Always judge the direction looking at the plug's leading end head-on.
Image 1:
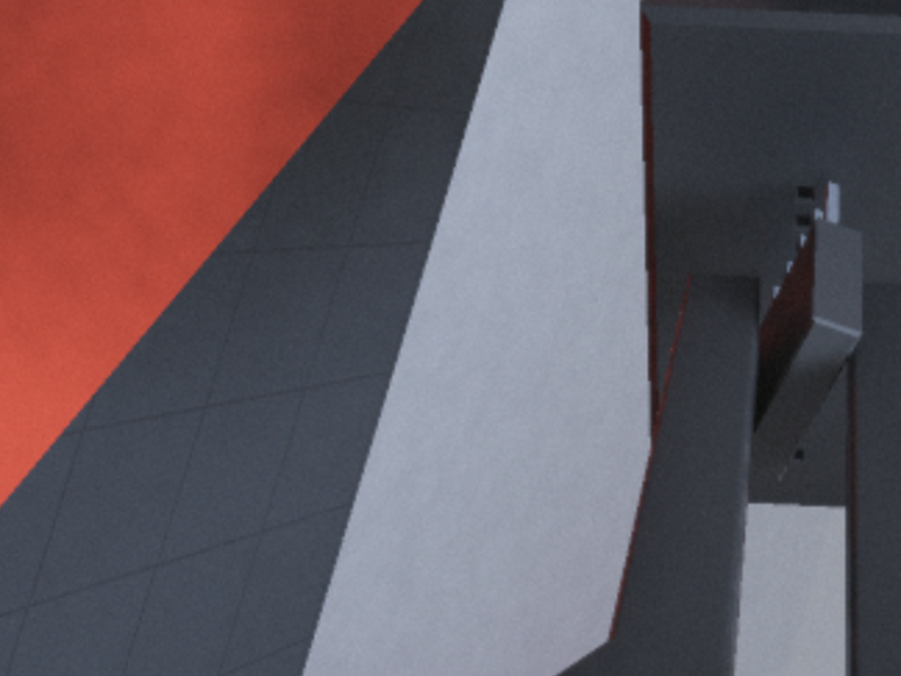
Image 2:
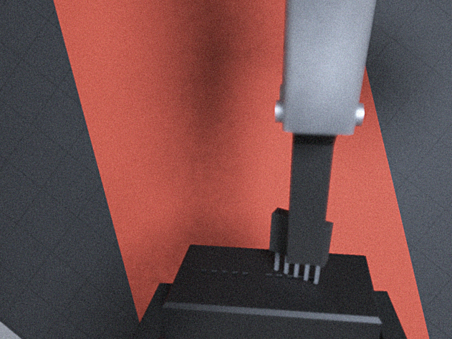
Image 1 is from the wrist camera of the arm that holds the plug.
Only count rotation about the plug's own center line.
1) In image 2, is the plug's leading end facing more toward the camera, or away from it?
away
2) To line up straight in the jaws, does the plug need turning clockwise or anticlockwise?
clockwise
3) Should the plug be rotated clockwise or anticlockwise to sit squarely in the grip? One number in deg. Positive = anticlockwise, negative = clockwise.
-21
